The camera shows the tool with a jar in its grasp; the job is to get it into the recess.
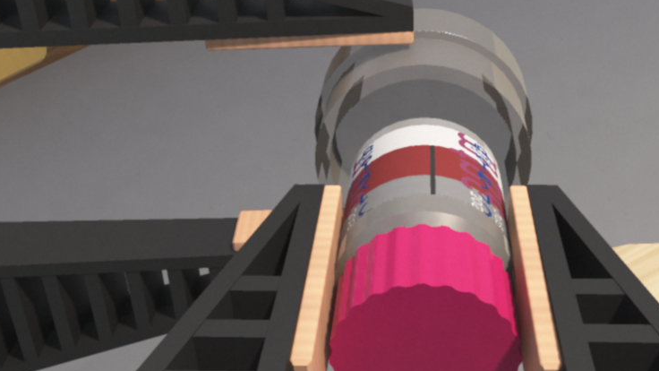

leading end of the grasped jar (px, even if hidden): (424, 178)
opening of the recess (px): (422, 164)
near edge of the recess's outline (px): (423, 79)
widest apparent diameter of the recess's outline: 186 px
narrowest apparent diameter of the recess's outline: 161 px
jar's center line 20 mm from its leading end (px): (424, 249)
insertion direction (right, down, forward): [0.06, -0.48, 0.87]
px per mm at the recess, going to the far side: 4.8
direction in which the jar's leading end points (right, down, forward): [0.05, -0.48, 0.87]
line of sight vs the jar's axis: 31°
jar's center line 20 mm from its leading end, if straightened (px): (424, 249)
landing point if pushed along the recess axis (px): (424, 142)
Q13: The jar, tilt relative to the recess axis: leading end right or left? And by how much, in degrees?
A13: 0°
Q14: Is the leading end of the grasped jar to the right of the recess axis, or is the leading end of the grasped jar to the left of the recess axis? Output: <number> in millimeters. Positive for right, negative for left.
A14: 0
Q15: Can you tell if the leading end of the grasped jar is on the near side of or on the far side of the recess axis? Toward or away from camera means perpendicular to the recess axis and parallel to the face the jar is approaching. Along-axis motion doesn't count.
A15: near side
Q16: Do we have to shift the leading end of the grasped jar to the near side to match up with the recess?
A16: no
